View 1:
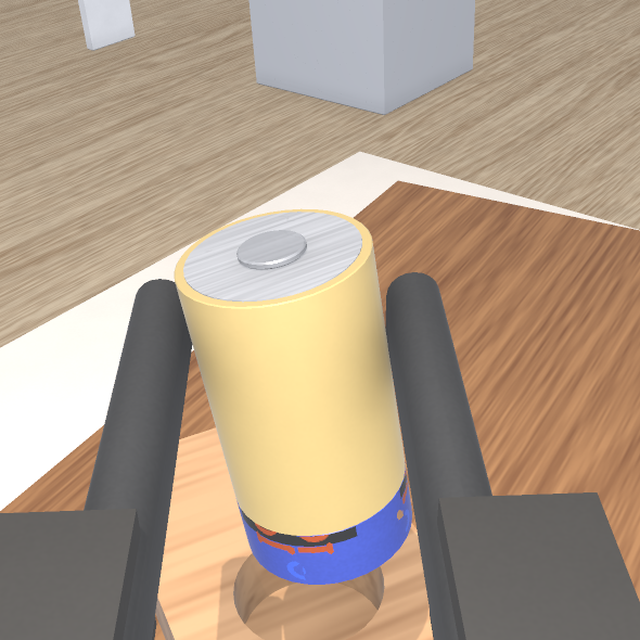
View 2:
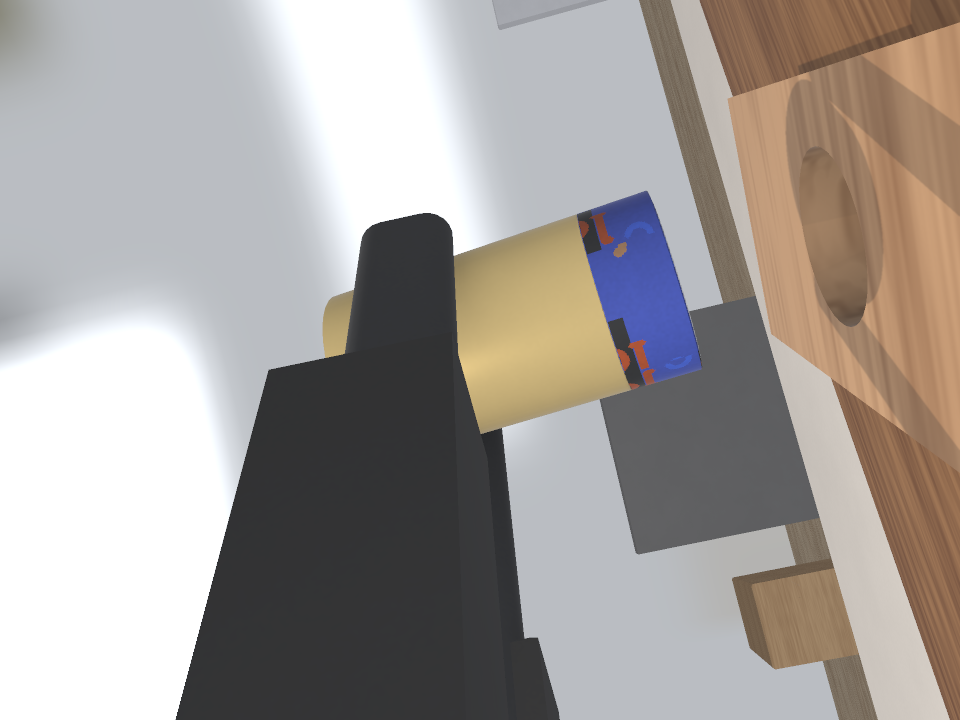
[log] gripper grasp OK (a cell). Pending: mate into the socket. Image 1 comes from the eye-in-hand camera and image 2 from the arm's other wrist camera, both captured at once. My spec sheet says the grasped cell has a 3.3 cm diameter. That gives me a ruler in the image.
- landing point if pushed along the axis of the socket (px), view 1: (336, 623)
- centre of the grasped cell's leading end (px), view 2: (675, 279)
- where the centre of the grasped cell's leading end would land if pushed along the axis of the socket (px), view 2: (853, 237)
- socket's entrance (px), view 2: (830, 237)

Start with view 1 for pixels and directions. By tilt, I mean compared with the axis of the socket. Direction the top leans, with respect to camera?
Away from the camera.

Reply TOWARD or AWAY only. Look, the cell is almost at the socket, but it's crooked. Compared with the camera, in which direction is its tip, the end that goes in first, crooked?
TOWARD
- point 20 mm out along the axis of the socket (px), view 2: (723, 263)
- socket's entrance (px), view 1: (308, 585)

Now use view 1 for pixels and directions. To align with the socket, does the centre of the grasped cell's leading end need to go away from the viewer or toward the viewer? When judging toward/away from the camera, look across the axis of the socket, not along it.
away

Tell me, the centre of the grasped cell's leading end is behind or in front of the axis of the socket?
in front
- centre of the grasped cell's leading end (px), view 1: (329, 522)
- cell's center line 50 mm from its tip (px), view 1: (284, 309)
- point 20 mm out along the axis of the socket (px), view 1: (303, 522)

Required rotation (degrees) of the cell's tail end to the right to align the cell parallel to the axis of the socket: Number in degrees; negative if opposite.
+6.0

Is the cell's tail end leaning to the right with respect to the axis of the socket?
no
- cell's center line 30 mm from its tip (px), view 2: (515, 330)

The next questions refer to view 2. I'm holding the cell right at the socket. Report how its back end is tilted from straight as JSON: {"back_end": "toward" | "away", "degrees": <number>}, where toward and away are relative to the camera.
{"back_end": "away", "degrees": 4.6}

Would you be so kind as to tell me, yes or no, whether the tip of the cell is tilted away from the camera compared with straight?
No
